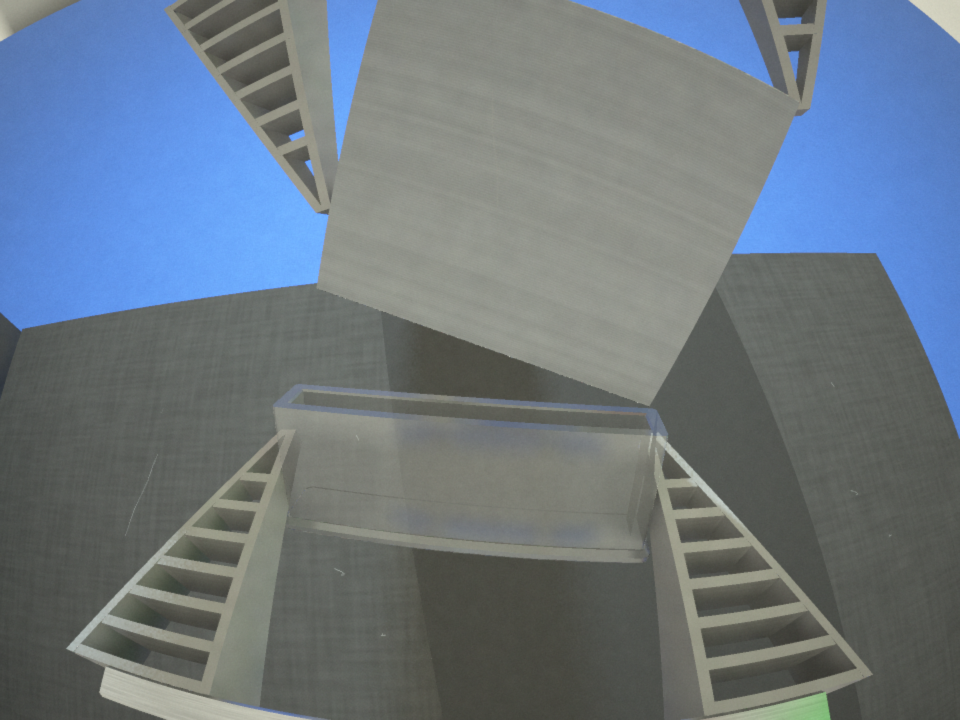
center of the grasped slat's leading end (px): (485, 339)
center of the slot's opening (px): (465, 409)
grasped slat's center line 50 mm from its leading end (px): (577, 79)
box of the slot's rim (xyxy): [289, 389, 651, 428]
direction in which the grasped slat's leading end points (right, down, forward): [-0.28, 0.80, 0.53]
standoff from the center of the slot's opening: 11.6 mm
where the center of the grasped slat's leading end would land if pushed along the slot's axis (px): (483, 396)
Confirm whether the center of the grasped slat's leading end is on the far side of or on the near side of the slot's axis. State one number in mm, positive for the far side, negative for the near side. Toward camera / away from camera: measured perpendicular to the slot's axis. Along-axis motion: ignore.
+6.7
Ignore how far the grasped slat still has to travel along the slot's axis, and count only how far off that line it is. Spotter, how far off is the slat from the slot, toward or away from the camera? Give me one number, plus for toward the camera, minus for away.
-6.7 mm
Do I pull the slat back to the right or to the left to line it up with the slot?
left
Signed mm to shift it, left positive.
3.3 mm
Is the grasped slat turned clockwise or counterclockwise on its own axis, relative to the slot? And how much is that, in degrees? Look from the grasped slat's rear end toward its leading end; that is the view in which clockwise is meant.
clockwise, 2°
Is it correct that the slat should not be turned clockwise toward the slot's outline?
Yes
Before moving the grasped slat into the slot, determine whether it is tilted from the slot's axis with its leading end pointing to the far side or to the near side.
far side
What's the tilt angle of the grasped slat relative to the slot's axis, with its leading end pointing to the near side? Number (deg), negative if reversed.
-14
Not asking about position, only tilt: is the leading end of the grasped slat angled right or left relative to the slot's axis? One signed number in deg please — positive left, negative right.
+15
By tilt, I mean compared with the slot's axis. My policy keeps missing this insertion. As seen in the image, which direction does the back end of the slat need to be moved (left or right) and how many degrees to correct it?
Left, 15 degrees
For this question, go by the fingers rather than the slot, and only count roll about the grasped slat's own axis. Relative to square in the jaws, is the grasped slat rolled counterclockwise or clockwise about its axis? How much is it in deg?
clockwise, 1°
